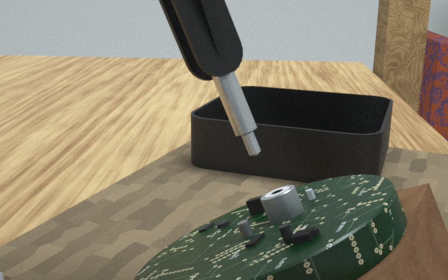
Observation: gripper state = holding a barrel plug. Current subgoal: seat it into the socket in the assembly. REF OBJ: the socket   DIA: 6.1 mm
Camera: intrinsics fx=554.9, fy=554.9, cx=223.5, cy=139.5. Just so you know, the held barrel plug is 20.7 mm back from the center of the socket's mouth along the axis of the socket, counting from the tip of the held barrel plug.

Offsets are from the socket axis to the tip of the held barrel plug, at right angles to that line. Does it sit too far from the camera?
No.
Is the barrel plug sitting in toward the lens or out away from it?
in
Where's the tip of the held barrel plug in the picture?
(255, 154)
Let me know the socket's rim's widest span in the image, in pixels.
13 px
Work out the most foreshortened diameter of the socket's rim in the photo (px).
3 px
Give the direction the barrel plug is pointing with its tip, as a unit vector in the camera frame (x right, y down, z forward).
[0.38, 0.92, 0.12]
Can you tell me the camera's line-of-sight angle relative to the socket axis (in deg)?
79 degrees
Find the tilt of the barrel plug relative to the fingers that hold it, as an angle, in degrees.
0 degrees
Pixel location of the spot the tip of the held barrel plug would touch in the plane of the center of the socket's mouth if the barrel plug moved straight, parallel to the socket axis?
(273, 197)
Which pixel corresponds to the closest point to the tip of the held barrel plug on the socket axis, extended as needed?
(260, 150)
